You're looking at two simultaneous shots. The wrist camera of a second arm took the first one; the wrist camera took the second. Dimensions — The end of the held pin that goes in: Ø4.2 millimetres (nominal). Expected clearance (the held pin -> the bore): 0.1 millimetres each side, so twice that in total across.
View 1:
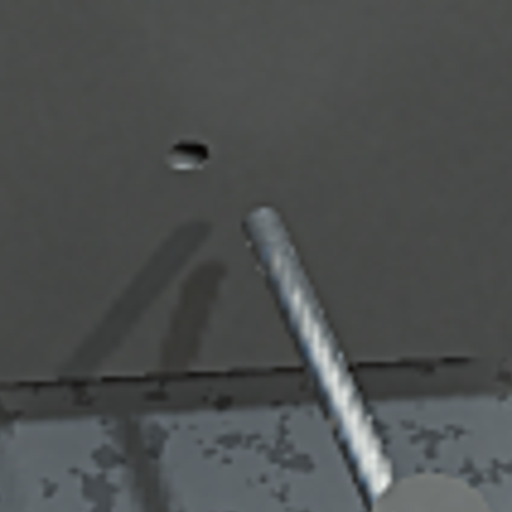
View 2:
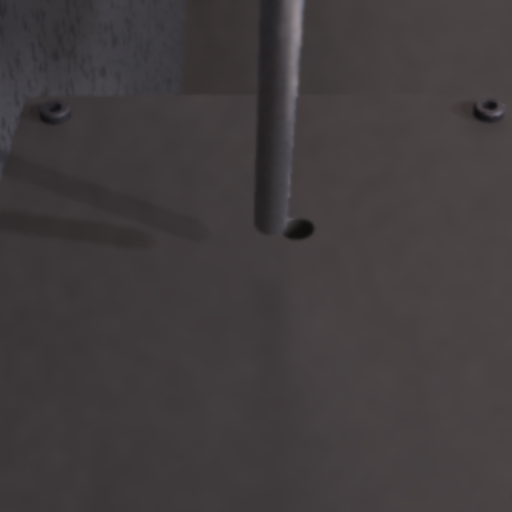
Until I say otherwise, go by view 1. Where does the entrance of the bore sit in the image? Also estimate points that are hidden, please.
(187, 155)
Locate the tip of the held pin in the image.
(260, 221)
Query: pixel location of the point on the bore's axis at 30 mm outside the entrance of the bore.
(205, 383)
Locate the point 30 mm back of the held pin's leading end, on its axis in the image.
(355, 433)
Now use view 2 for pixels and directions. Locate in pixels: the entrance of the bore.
(296, 228)
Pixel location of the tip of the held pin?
(270, 221)
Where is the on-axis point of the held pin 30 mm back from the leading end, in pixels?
(279, 33)
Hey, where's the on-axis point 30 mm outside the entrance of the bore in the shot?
(296, 16)
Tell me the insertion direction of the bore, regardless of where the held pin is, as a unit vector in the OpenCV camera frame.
[0.01, 0.62, 0.78]
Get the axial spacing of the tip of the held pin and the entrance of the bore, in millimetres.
7.1 mm
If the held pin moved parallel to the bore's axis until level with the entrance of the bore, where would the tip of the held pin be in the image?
(271, 264)
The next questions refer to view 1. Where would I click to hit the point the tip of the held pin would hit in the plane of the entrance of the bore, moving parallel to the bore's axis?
(255, 171)
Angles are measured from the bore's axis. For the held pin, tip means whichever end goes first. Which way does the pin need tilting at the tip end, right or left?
Right
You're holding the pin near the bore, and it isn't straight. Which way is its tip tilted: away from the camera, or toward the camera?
away
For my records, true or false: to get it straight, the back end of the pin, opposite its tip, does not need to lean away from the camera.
False
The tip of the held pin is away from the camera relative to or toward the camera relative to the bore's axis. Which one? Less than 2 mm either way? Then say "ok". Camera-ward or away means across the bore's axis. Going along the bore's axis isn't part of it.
away
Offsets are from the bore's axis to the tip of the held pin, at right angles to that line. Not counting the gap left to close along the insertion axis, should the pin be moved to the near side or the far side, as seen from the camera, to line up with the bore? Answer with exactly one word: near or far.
near
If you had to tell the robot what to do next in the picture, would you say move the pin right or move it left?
I'd say move it left.
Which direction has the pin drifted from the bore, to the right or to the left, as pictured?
It has drifted to the right.
